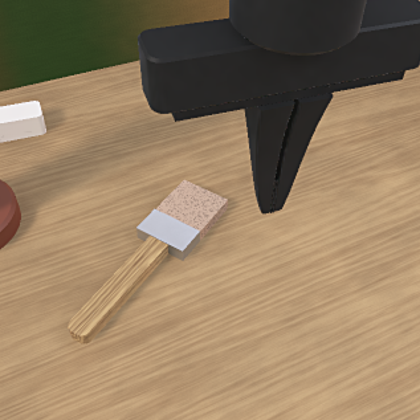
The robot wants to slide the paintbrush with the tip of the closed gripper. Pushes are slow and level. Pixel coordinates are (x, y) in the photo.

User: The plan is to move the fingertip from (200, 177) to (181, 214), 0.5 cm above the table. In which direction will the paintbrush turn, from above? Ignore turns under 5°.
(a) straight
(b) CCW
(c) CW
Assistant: a
